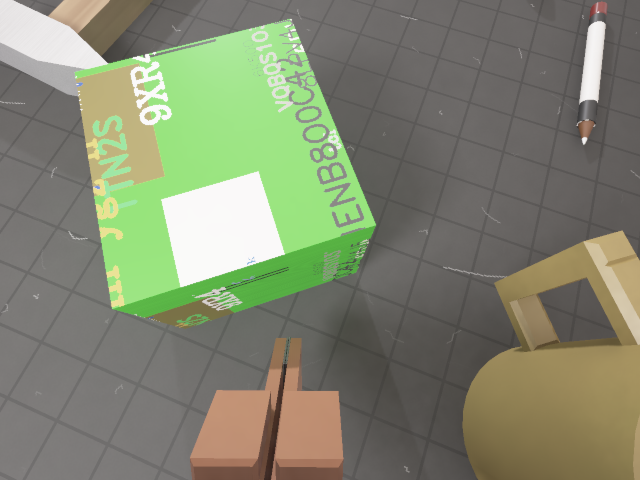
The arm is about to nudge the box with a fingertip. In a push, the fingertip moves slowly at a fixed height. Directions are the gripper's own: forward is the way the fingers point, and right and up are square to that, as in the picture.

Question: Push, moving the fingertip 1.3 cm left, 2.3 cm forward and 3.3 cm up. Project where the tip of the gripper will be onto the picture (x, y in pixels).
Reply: (259, 255)

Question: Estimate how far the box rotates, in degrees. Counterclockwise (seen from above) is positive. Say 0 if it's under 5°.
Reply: 0
